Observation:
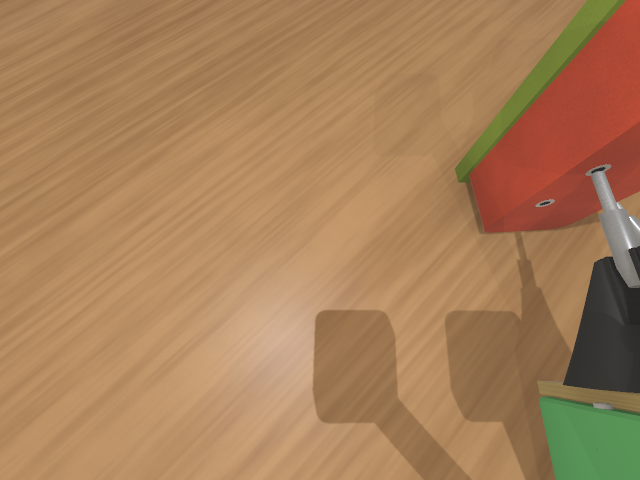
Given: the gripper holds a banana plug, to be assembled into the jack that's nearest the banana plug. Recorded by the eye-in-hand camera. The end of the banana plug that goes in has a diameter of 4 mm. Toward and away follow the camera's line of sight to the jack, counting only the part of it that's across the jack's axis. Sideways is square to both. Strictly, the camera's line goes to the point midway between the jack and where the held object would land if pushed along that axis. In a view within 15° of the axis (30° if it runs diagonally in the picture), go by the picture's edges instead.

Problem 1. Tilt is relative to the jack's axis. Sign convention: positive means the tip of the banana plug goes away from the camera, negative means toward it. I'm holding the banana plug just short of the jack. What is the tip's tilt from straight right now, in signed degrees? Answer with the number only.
5
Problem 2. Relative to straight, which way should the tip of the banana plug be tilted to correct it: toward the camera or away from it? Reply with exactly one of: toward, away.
toward
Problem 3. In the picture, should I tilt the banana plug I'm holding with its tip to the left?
Yes
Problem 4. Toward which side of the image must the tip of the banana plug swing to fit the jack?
Left
